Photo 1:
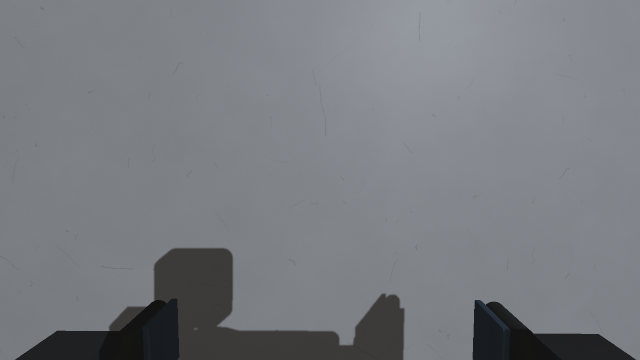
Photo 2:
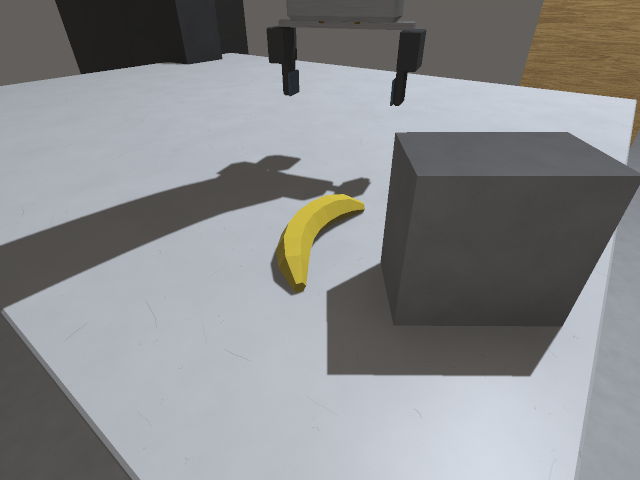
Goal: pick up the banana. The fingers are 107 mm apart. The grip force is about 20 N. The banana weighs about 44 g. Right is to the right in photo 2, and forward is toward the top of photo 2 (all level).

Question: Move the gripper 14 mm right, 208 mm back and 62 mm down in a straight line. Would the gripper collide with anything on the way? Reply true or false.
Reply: true
